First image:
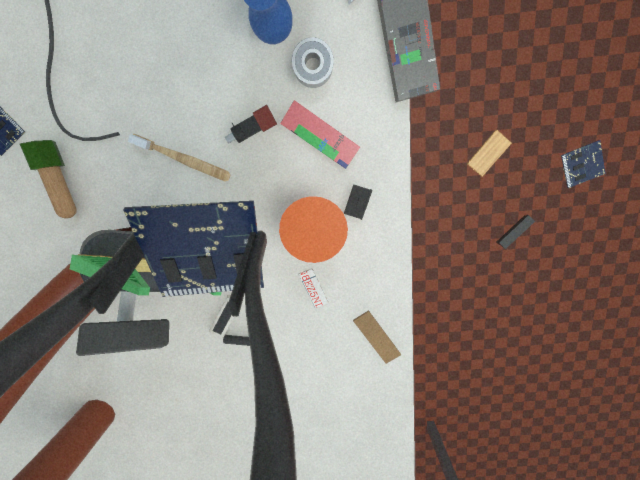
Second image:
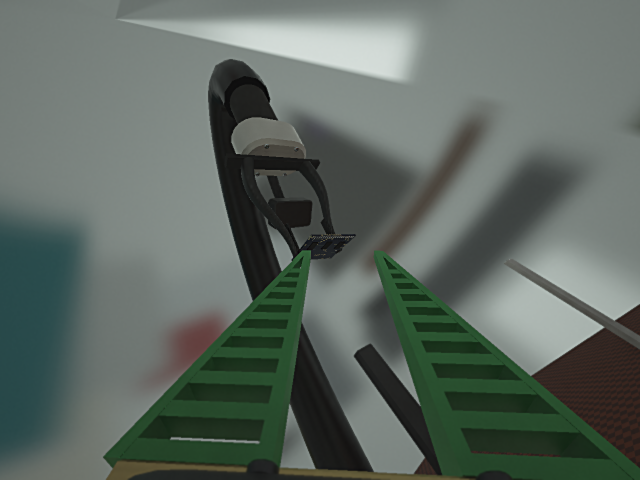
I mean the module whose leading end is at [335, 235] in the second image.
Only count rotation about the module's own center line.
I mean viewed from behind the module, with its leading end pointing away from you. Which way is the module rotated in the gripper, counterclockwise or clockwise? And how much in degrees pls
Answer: counterclockwise, 10 degrees

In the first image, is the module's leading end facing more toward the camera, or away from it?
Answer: away
